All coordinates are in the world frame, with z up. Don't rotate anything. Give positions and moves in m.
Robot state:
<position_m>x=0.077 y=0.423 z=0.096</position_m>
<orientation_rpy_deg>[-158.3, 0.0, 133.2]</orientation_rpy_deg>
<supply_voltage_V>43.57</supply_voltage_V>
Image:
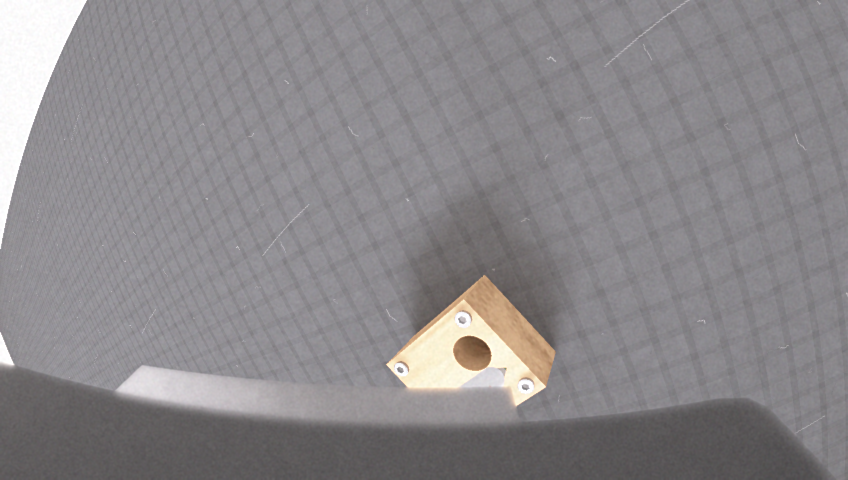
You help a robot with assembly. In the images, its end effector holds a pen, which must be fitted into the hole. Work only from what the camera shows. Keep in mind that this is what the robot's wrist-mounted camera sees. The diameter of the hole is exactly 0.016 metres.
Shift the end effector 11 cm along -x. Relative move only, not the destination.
x=-0.110 y=0.000 z=0.000
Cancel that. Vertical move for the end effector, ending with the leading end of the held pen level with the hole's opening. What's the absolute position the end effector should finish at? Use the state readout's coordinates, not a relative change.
x=0.077 y=0.423 z=0.087
